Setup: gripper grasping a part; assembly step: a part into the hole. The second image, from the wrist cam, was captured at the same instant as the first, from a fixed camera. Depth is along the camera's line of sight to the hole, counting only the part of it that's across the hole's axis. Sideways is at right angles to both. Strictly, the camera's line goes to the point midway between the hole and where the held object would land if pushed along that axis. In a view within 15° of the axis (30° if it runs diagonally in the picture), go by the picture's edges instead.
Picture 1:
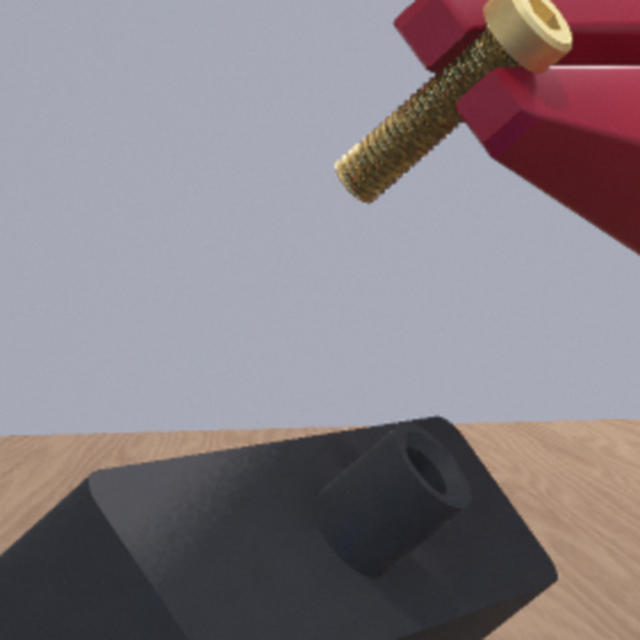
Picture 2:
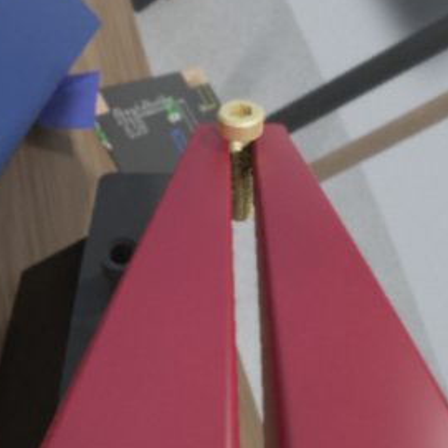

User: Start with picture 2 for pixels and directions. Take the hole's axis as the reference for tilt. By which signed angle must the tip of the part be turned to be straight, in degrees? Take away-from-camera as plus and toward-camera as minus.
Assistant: +4°
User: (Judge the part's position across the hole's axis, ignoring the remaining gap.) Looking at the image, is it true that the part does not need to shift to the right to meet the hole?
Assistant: Yes
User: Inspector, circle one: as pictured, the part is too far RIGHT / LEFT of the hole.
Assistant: Right
